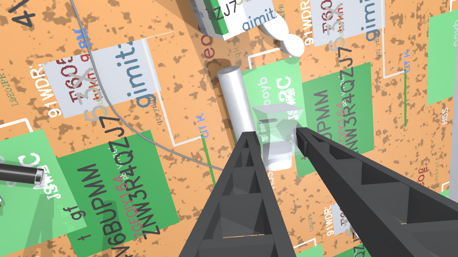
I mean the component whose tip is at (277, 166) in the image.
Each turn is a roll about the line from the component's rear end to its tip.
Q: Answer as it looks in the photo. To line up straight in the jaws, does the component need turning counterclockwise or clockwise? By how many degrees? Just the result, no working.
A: clockwise, 17°

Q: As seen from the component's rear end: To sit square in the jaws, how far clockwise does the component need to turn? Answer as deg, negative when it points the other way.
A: 17
